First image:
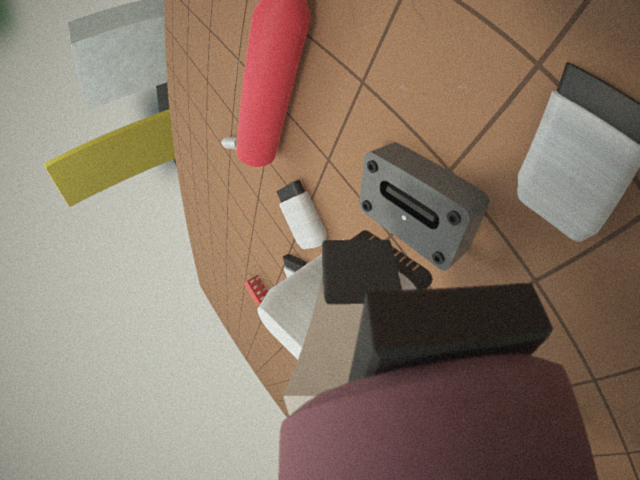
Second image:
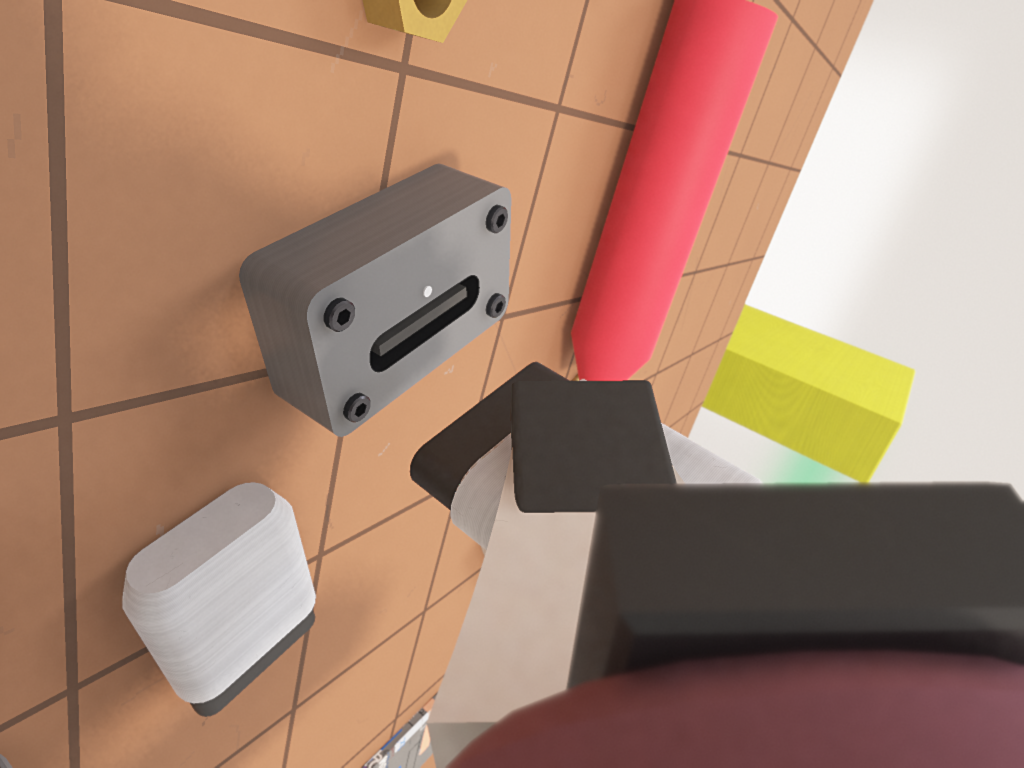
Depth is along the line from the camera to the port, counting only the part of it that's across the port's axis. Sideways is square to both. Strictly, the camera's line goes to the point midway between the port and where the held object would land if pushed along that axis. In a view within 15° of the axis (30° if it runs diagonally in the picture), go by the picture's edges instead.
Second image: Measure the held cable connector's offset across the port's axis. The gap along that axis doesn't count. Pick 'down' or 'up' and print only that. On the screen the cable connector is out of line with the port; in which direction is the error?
down
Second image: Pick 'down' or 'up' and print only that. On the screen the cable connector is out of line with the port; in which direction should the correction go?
up
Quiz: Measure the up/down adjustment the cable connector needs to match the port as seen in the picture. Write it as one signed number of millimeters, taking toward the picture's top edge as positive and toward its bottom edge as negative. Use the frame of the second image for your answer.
+10.5 mm
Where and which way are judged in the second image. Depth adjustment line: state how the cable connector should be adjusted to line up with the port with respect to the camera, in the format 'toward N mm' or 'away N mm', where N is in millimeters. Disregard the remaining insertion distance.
away 10.5 mm
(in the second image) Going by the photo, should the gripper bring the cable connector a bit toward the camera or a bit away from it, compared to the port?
A bit away from the camera, 10.5 mm.
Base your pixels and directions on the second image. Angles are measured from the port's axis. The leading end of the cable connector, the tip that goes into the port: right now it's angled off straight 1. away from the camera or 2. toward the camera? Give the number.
1
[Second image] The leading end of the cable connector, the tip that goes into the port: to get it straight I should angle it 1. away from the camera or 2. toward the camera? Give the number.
2
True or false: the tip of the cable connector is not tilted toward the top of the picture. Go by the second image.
False
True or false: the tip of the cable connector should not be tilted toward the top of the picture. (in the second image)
True
